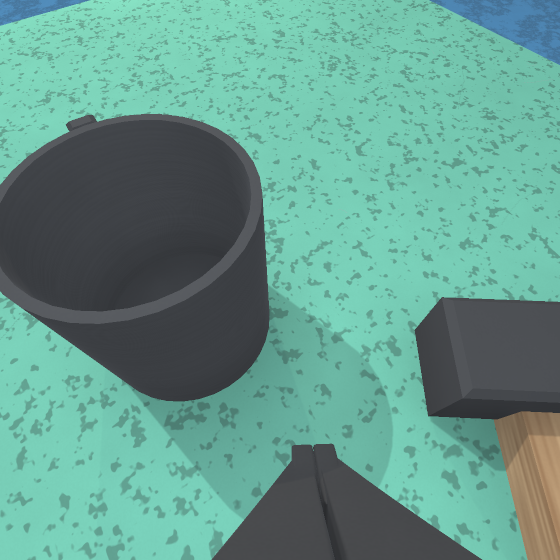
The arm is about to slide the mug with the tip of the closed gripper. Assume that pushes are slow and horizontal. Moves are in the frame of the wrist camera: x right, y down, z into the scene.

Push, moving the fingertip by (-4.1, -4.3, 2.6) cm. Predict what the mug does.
It slides along with almost no turn.

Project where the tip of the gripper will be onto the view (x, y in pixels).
(193, 303)
